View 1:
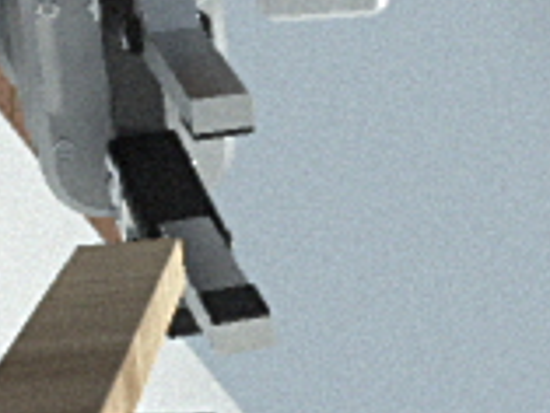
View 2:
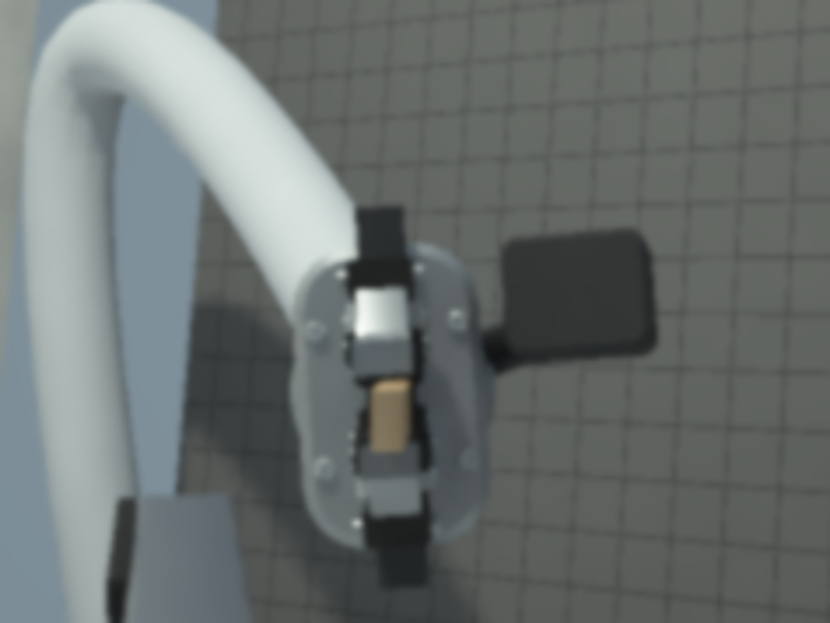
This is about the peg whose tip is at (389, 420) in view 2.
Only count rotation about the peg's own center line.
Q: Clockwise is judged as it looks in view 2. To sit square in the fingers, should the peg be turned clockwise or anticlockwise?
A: Anticlockwise
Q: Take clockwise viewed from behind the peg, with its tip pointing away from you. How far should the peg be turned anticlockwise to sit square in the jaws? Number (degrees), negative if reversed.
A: -5
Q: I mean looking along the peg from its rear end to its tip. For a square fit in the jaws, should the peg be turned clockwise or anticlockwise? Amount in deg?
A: Clockwise, 5°
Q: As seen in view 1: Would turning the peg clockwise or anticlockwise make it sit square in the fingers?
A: Clockwise
